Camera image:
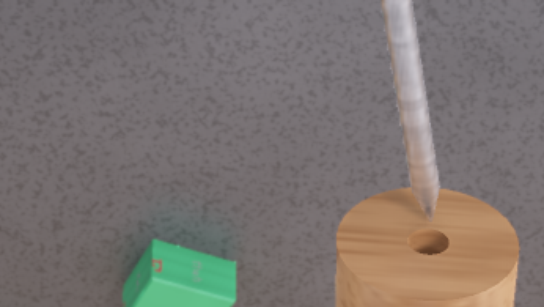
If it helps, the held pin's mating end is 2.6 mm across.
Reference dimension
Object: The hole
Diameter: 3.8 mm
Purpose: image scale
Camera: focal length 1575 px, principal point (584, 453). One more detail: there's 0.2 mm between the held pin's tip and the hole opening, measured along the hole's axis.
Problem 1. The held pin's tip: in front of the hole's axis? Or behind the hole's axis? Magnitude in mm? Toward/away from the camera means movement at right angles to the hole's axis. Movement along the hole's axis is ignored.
2.9 mm behind
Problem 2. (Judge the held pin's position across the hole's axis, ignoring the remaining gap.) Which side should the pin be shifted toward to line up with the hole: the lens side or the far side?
the lens side
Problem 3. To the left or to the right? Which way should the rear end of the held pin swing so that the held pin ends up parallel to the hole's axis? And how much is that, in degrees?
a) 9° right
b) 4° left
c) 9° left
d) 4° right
a
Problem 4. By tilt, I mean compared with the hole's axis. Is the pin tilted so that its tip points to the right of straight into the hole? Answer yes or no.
yes
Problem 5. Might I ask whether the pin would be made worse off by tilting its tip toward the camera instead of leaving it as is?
No
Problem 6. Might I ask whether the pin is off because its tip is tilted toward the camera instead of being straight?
No
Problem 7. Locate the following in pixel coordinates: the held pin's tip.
(430, 220)
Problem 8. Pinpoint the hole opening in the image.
(428, 241)
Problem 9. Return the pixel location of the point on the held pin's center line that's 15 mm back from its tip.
(409, 85)
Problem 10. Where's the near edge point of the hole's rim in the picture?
(427, 254)
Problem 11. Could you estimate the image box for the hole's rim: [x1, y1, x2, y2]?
[407, 228, 449, 254]
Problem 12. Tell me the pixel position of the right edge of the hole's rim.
(449, 243)
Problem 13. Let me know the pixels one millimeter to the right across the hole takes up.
11.2
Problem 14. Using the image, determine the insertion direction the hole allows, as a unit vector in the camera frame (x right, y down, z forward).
[-0.12, 0.70, 0.70]
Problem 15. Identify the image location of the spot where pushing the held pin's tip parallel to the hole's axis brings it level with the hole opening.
(430, 222)
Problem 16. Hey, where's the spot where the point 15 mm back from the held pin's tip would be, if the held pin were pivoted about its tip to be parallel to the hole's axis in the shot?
(439, 78)
